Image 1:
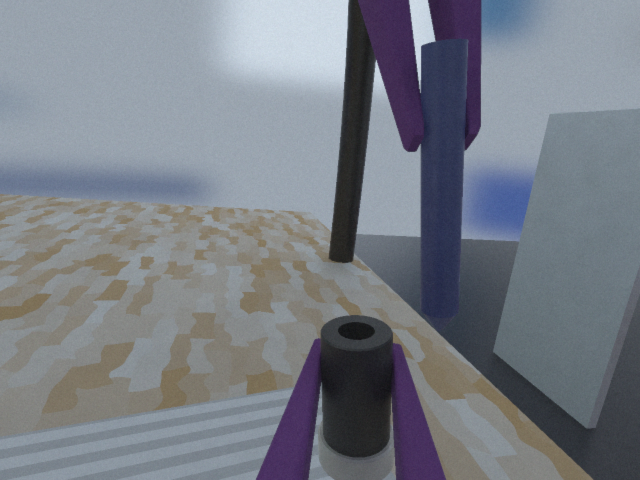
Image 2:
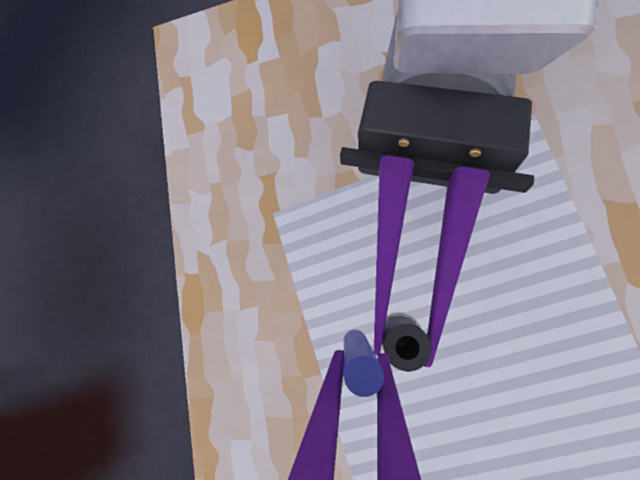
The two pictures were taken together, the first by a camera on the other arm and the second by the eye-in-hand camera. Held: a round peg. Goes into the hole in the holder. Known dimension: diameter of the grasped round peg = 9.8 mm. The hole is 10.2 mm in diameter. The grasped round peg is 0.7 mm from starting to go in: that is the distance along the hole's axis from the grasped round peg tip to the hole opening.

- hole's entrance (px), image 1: (356, 330)
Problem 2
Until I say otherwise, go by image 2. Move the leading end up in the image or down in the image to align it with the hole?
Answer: down
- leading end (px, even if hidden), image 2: (354, 339)
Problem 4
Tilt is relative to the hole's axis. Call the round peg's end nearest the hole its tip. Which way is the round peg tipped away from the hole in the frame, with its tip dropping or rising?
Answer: dropping
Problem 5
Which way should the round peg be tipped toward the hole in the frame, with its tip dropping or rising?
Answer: rising
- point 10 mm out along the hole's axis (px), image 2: (410, 352)
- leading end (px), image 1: (438, 328)
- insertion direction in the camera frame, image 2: [0.11, 0.09, 0.99]
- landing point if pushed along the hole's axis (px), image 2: (354, 339)
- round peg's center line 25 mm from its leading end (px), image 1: (440, 241)
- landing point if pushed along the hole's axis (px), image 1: (438, 330)
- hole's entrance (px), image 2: (407, 347)
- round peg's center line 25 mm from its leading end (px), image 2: (356, 348)
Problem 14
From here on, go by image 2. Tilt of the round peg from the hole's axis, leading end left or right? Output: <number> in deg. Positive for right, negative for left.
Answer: -3
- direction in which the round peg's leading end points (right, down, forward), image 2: [0.06, 0.13, 0.99]
